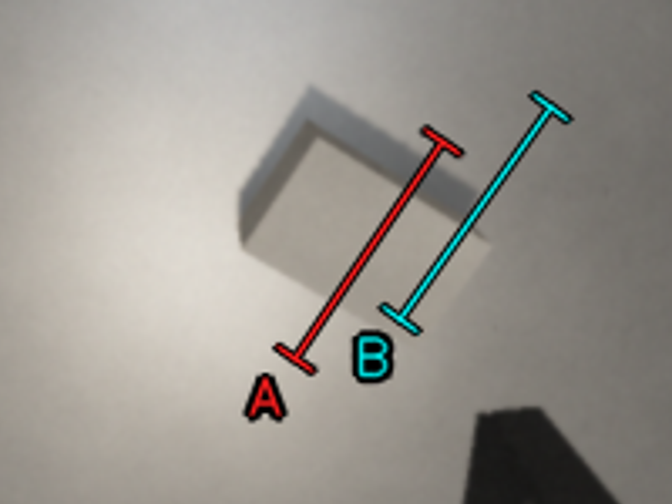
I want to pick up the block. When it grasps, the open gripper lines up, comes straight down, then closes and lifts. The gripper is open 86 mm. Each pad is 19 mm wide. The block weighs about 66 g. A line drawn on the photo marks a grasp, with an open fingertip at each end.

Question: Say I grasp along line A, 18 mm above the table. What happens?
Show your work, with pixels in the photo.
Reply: Open fingertips: [295, 358] and [442, 142]
Way in: clear.
The fingers overlap it by 7 mm from their tips.
Width at the pads: 42 mm
Once gripped, the pads press on it head-on.
Weight: about 66 g
Center of mass: [362, 235], 3 mm horizontally from the middle of where it's gripped
The pads can hold that.
Answer: It's held firmly, and lifts cleanly.
